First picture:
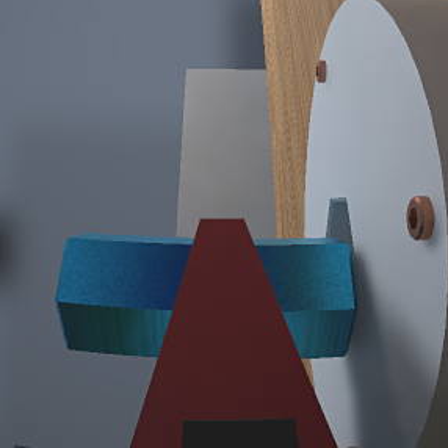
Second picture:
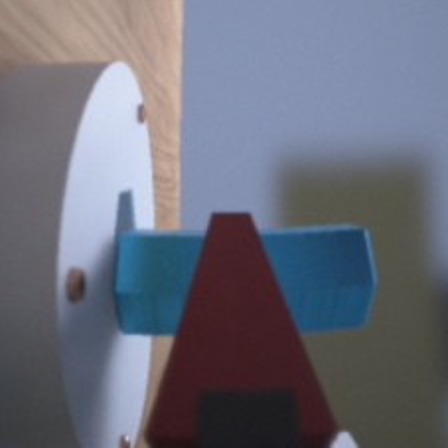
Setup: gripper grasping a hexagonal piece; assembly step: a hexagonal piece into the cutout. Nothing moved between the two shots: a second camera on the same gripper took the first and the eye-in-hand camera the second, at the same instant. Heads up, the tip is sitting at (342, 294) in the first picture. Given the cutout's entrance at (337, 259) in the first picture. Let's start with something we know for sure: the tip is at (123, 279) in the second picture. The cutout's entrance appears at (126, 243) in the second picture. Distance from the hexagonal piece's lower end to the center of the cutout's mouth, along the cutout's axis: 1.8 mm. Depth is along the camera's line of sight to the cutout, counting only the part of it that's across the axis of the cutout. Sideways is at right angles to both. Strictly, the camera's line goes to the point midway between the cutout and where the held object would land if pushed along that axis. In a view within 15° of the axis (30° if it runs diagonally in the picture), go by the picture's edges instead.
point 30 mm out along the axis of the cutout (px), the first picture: (223, 261)
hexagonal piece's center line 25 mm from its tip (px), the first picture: (237, 297)
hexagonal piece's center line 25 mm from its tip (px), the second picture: (216, 281)
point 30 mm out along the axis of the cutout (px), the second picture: (227, 245)
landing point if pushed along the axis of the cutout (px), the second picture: (117, 279)
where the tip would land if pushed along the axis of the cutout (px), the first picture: (350, 294)

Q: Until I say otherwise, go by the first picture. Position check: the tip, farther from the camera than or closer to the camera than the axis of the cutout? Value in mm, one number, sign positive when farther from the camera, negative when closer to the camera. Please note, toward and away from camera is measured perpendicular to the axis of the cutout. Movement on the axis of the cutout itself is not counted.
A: -12

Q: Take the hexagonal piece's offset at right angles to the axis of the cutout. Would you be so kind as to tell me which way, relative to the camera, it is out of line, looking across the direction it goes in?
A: Toward the camera

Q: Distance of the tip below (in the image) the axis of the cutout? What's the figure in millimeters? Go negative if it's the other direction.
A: 9

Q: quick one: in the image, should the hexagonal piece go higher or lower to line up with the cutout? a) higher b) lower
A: a
